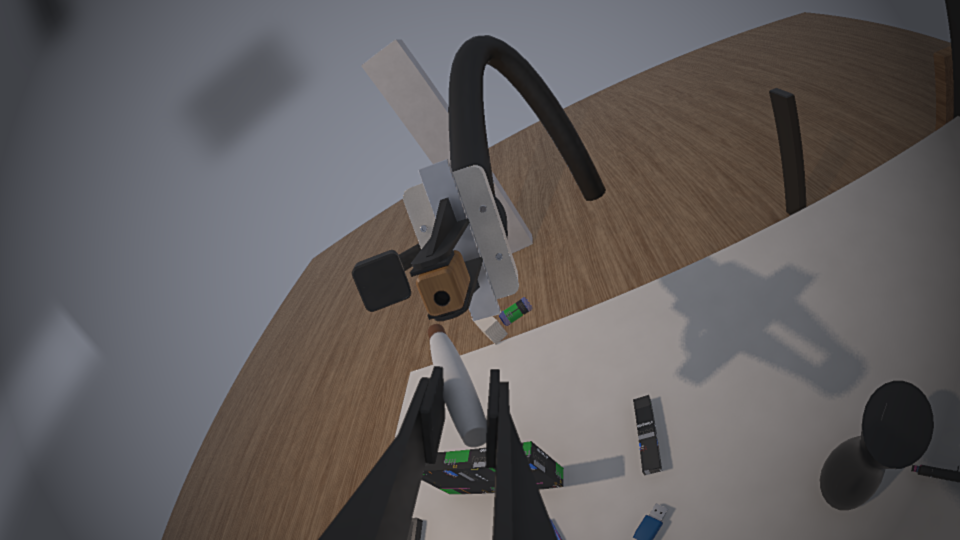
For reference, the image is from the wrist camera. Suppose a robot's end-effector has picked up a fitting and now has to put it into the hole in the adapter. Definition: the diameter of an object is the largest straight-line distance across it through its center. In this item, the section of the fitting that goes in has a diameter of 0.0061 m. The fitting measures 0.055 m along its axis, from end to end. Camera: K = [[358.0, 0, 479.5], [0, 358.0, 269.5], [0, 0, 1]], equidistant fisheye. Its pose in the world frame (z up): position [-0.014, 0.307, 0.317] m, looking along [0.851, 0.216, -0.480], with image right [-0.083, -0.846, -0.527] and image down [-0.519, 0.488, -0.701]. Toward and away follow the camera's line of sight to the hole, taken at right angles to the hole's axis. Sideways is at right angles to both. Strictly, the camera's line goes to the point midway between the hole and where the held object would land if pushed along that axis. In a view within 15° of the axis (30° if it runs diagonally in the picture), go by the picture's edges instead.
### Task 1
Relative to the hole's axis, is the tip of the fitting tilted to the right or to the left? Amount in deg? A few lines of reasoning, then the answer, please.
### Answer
Tip at (435, 331)
50 mm back along its center line: (470, 423)
If it were straight, that would be at (399, 426)
The difference has a component of 64.5 px to the right
At about 4.24 px/mm, that's 64.5 / 4.24 = 15.2 mm
Its tail end leans asin(15.2 / 50) = 18° that way, so its tip points to the left
Answer: 18° left
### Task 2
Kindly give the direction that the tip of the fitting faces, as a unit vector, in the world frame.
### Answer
[0.95, 0.29, -0.10]
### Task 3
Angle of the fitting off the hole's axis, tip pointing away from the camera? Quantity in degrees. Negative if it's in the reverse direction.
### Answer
8
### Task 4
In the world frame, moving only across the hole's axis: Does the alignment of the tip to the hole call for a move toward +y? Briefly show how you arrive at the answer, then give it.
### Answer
Move to the right ≈ -2.6 mm, along [-0.22, -0.58, -0.78]
Move further from the camera ≈ -0.8 mm, along [-0.16, 0.81, -0.56]
y: -2.6 × -0.58 + -0.8 × 0.81 = 0.9 mm
Answer: Yes
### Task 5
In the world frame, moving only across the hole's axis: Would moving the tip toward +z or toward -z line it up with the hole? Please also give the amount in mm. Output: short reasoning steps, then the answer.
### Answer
Move to the right ≈ -2.6 mm, along [-0.22, -0.58, -0.78]
Move further from the camera ≈ -0.8 mm, along [-0.16, 0.81, -0.56]
z: -2.6 × -0.78 + -0.8 × -0.56 = 2.5 mm
Answer: 2.5 mm +z
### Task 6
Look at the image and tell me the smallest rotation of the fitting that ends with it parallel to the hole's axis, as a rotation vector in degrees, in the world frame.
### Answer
[-5, 10, -16]
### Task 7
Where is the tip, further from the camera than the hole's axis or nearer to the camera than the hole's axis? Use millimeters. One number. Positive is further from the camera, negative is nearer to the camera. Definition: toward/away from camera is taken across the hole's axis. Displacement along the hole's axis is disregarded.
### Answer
0.8
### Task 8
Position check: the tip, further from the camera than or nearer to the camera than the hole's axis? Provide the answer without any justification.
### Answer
Further
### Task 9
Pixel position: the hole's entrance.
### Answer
(441, 298)
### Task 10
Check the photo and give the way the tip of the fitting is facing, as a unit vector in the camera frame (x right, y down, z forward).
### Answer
[-0.27, -0.29, 0.92]
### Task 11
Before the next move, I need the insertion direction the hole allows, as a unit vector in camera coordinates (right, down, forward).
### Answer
[0.07, -0.31, 0.95]
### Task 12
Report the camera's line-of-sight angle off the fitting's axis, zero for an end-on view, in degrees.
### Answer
28
